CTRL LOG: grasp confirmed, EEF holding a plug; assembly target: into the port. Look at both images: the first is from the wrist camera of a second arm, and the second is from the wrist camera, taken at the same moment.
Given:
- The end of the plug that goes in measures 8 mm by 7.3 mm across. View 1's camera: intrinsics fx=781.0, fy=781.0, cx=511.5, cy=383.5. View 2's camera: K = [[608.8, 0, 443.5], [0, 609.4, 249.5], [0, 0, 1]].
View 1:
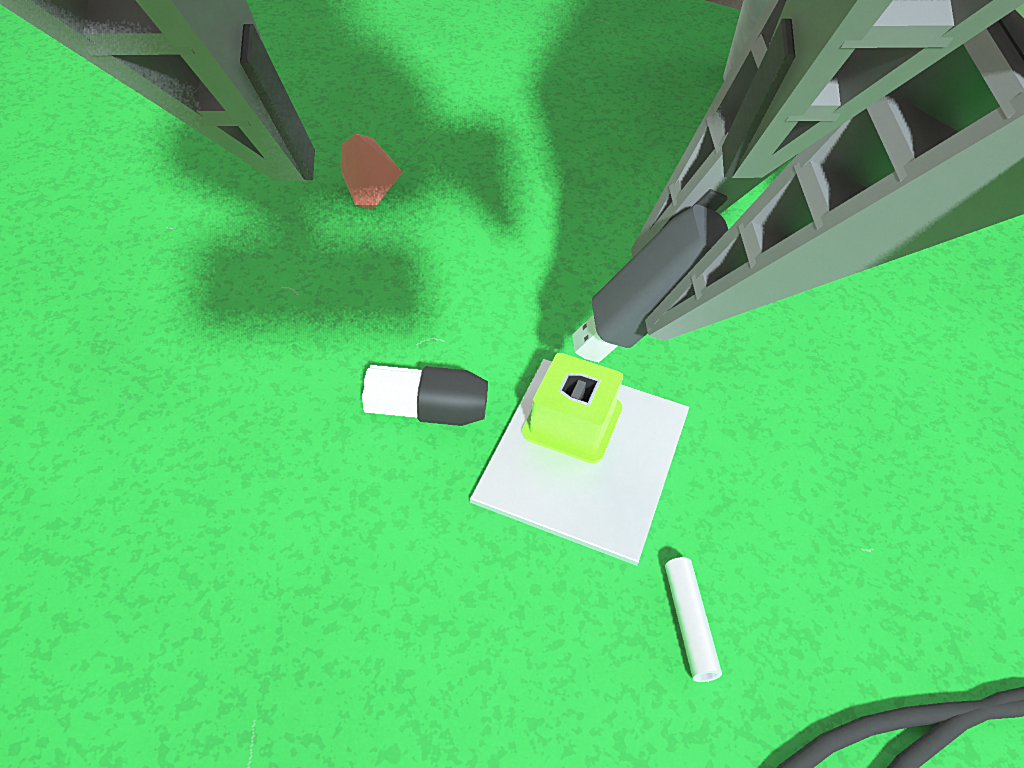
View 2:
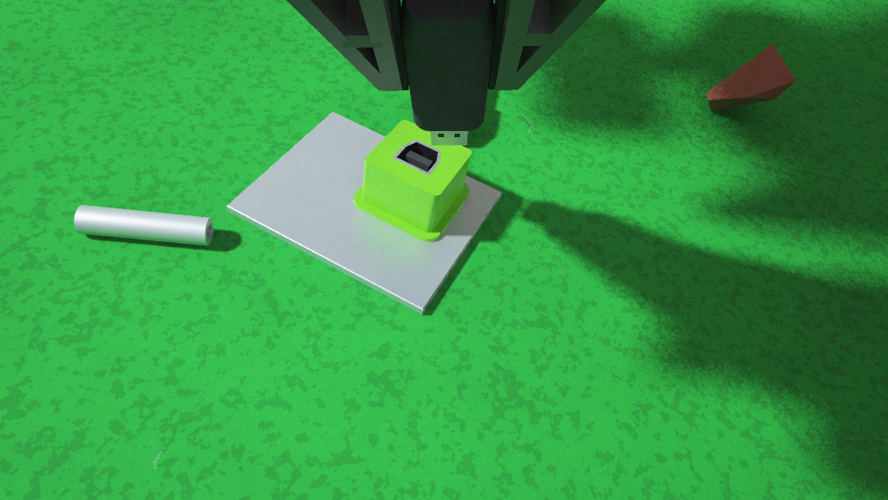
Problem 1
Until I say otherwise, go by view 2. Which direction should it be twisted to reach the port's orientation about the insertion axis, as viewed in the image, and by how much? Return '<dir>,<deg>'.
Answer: clockwise,29
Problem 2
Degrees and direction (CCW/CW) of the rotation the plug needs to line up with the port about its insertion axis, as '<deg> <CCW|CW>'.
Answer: 29 CW
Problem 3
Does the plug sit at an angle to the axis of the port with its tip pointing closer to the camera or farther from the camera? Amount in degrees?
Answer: 27° farther
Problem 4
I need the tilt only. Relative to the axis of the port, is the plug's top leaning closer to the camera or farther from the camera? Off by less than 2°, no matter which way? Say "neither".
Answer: Closer
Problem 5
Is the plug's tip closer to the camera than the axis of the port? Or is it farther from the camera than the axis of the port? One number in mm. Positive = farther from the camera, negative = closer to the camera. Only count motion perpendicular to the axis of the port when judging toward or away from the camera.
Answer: -0.5
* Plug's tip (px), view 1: (584, 347)
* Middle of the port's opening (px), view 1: (578, 387)
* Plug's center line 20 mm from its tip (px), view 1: (631, 304)
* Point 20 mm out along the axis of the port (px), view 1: (588, 334)
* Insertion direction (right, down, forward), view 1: [-0.06, 0.66, 0.75]
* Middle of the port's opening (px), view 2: (419, 155)
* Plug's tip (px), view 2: (449, 130)
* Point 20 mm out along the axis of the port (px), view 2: (431, 86)
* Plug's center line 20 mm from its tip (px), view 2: (448, 87)
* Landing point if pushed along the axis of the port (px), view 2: (442, 161)
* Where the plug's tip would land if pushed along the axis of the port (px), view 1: (580, 371)
